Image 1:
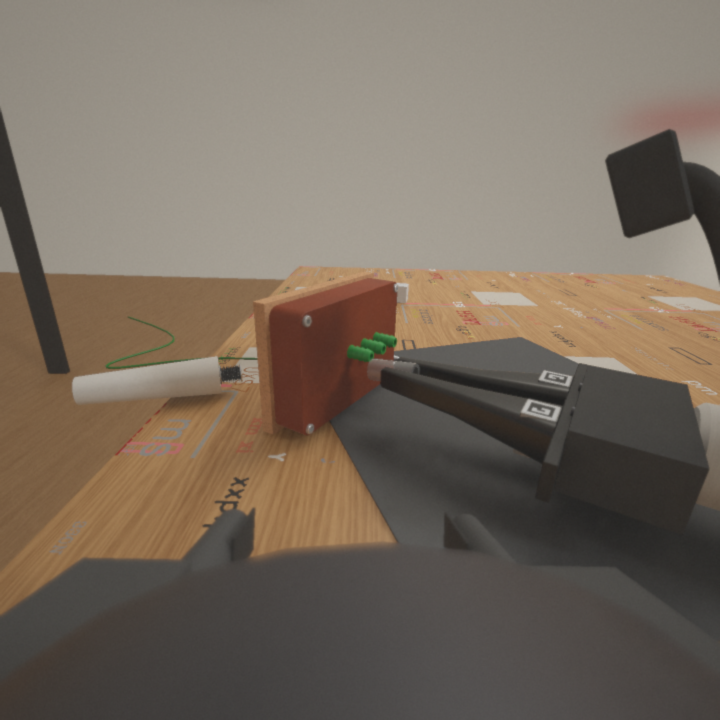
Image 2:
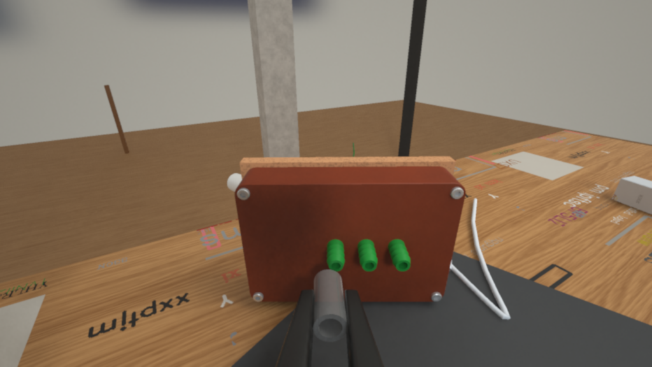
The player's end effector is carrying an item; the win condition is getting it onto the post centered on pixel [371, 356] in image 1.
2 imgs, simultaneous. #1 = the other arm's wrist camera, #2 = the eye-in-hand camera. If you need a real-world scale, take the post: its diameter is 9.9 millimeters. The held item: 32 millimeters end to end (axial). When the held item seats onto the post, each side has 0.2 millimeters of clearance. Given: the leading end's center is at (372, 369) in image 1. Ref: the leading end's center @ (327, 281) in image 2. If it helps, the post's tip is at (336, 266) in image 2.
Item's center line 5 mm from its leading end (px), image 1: (378, 370)
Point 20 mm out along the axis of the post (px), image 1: (396, 363)
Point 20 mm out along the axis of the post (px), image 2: (337, 294)
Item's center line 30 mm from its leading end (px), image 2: (330, 323)
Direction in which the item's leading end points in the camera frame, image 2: [-0.03, -0.31, 0.95]
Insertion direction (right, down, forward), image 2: [0.01, -0.42, 0.91]
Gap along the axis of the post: 3.5 mm
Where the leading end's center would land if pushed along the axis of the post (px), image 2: (327, 276)
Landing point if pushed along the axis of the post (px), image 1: (367, 368)
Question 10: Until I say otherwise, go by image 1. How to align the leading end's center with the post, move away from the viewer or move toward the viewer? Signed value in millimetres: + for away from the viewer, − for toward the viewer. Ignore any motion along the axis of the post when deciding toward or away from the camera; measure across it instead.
0.9
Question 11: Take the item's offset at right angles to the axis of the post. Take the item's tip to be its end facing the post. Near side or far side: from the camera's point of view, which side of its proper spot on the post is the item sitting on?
Near side
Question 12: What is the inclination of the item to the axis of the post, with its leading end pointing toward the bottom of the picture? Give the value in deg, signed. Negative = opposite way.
7
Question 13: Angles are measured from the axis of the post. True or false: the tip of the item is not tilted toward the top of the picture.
True
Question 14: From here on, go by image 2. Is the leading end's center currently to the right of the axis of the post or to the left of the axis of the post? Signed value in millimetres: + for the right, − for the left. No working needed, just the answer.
-4.5
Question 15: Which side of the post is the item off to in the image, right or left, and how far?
Left, 4.5 mm
